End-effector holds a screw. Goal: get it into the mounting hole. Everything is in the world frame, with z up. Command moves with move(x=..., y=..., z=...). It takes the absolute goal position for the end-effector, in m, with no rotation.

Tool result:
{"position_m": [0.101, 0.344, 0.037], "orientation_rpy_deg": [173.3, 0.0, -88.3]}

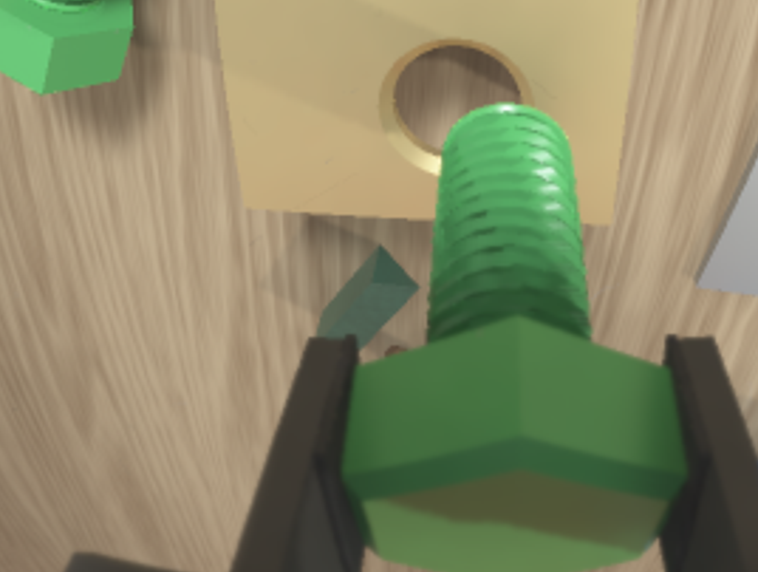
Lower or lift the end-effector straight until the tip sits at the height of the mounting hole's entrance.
move(x=0.101, y=0.344, z=0.030)
